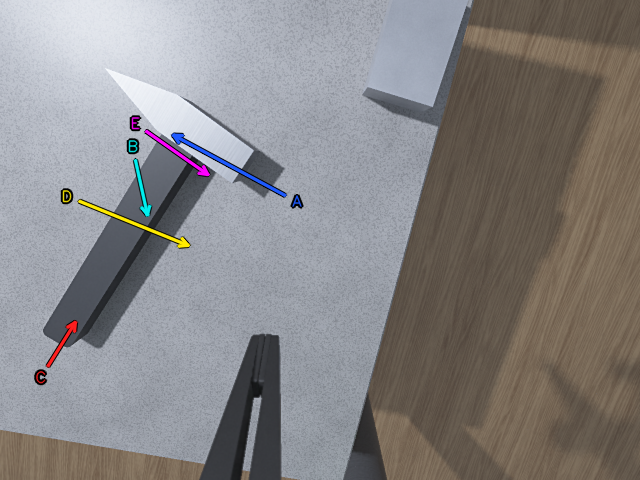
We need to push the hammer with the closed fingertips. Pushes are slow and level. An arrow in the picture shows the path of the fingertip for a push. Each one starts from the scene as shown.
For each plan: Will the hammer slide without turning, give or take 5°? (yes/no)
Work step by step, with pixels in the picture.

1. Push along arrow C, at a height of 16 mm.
Center of mass: [187, 143]
Path: [48, 365] to [75, 322]
The line of the push goes through the center of mass.
That leaves almost no lever to turn it.
Answer: yes

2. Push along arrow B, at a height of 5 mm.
Center of mass: [187, 143]
Path: [135, 160] to [147, 214]
Looking along the push, its line passes 51 mm right of the center of mass.
Pushing on the right turns it counterclockwise.
Answer: no

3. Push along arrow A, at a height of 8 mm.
Center of mass: [187, 143]
Path: [284, 195] to [173, 135]
Looking along the push, its line passes 1 mm left of the center of mass.
That leaves almost no lever to turn it.
Answer: yes
